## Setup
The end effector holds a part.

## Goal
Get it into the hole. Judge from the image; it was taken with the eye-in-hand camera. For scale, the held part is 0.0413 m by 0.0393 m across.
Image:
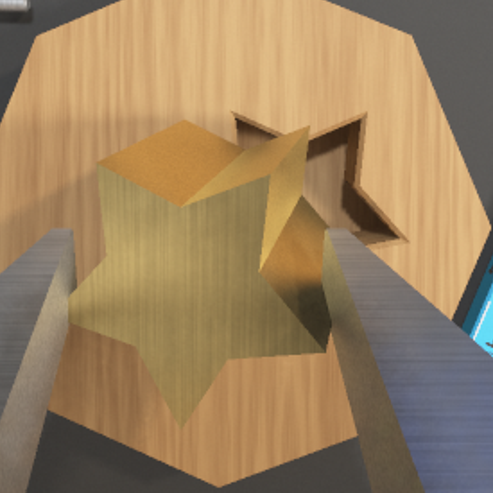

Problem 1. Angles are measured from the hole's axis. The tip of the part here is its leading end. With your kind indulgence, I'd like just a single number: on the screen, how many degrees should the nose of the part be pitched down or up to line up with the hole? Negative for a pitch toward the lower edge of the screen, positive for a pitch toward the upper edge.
-7°
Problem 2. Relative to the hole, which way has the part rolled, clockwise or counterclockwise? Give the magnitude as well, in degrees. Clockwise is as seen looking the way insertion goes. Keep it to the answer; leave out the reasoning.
clockwise, 1°
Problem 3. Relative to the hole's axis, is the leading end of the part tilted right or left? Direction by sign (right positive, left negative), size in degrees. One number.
+12
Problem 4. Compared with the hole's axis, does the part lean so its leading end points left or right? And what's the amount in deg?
right, 12°
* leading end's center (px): (245, 207)
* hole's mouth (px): (297, 204)
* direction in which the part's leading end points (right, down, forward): [0.28, -0.12, 0.95]
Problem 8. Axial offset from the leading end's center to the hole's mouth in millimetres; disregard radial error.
Can't tell exactly when looking along the axis: probably 4 to 19 mm. A look from the side would settle it.
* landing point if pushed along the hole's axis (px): (244, 202)
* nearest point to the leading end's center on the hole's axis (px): (300, 209)
